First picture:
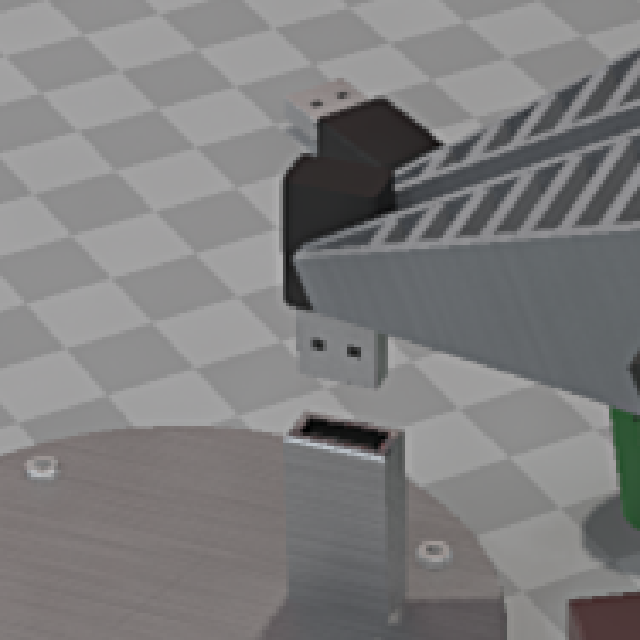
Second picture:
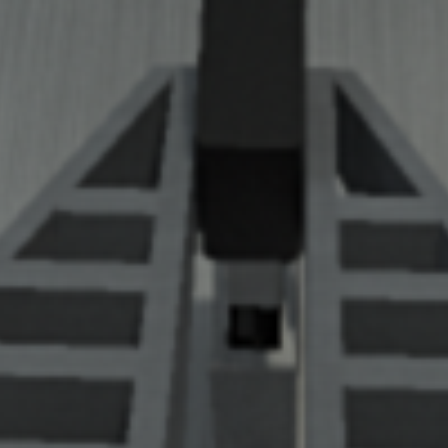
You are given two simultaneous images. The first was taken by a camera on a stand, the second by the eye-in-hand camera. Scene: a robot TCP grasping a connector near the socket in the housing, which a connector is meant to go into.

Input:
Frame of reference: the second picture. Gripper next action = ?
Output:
It's lined up and straight, so slide it straight in.
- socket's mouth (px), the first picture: [343, 433]
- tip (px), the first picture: [343, 374]
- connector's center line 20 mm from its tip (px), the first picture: [339, 251]
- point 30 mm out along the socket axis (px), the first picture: [339, 251]
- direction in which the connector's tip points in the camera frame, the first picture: [0.04, 0.82, 0.58]
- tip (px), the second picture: [255, 232]
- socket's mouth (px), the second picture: [256, 276]
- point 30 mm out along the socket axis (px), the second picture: [253, 126]
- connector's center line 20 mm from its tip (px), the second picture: [253, 128]
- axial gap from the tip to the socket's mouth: 10 mm
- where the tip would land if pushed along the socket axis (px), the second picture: [256, 277]
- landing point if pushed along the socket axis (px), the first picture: [344, 433]
